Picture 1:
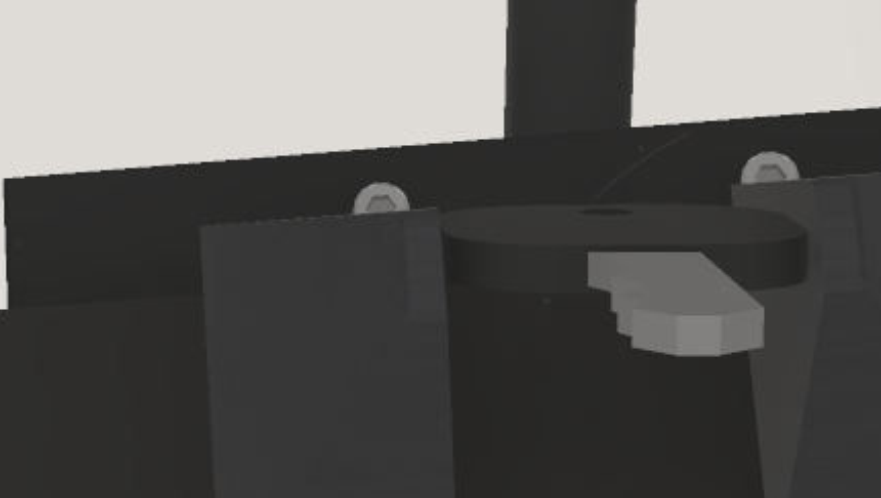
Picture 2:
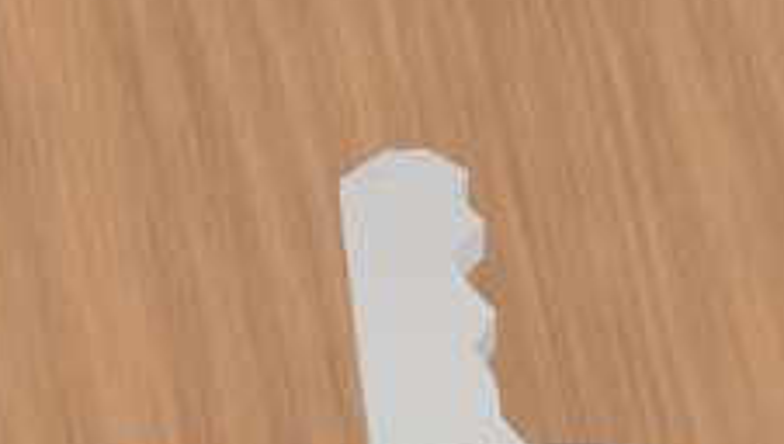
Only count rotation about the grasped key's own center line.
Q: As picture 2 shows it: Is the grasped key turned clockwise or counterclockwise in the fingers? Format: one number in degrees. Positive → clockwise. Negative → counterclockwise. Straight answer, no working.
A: -4.2
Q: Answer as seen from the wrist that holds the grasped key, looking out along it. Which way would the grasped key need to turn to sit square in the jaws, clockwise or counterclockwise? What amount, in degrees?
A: 4.2° clockwise
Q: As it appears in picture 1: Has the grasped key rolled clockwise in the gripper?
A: Yes
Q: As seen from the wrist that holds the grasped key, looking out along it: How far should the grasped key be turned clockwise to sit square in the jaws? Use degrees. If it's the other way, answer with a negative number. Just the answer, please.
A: 4.2
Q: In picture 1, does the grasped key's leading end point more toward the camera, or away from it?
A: Toward
